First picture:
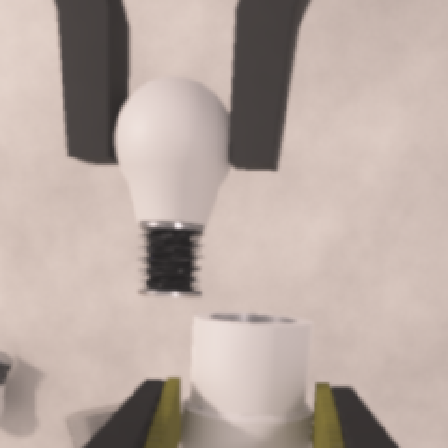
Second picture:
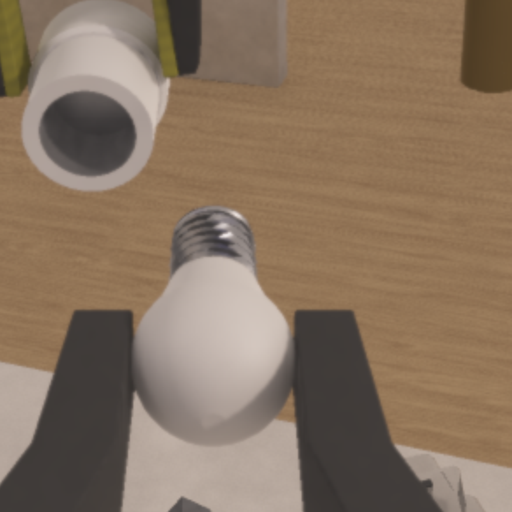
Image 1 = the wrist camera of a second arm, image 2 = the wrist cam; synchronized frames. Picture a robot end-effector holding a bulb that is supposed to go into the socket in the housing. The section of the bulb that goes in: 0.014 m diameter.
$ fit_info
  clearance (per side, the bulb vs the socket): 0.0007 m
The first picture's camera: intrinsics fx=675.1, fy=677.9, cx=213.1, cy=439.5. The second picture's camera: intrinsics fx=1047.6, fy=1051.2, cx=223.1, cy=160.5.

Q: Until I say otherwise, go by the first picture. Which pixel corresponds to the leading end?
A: [169, 295]

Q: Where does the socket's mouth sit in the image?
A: [253, 318]

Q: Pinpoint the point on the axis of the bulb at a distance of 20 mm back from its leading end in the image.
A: [173, 193]

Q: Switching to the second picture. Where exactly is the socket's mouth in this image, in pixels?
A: [87, 134]

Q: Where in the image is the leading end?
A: [213, 237]

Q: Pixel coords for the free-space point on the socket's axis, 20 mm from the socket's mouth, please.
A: [71, 202]

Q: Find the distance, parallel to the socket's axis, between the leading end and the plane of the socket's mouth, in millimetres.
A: 1.5 mm

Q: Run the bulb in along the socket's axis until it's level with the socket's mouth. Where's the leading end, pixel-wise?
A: [213, 232]

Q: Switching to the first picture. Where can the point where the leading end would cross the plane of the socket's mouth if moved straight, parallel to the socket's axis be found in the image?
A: [169, 303]

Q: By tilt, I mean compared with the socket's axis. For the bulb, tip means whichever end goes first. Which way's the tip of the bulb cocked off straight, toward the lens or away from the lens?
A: Toward

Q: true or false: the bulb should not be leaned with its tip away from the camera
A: false

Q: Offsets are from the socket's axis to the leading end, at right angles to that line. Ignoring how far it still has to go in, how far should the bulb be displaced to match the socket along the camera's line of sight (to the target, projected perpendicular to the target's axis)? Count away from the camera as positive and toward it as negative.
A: -21.8 mm

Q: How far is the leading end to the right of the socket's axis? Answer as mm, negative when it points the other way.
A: -16.1

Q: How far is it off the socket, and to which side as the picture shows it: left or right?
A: 16.1 mm to the left
